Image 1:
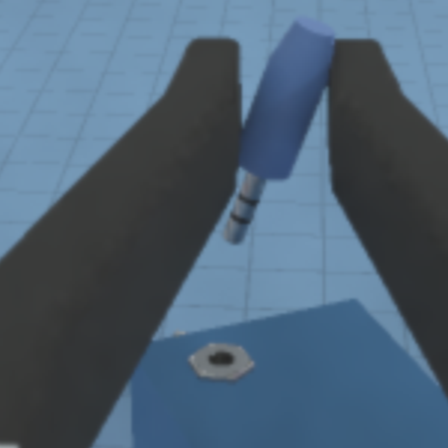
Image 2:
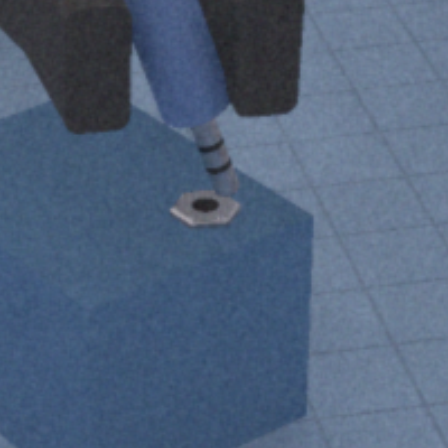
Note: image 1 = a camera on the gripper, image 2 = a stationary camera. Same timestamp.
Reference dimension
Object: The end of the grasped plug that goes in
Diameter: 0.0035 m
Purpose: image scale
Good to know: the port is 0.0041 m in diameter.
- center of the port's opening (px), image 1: (221, 359)
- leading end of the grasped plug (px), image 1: (231, 240)
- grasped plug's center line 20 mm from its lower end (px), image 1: (274, 130)
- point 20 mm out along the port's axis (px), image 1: (222, 243)
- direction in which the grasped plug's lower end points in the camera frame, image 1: [-0.34, 0.88, 0.35]
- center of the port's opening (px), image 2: (205, 205)
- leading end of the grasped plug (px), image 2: (228, 191)
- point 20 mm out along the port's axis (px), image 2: (205, 77)
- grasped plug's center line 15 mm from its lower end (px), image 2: (194, 99)
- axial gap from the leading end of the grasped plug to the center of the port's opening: 11.5 mm
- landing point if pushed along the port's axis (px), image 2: (227, 265)
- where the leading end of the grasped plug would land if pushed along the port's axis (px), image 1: (230, 302)

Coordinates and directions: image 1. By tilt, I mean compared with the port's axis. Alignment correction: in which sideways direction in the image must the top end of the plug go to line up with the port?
Left

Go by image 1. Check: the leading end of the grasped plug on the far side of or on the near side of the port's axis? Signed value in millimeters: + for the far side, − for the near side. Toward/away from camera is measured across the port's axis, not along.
+16.2

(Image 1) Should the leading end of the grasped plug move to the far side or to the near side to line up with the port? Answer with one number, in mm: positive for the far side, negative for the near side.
-16.2

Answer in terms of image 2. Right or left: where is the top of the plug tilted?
left

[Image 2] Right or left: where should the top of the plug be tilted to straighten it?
right
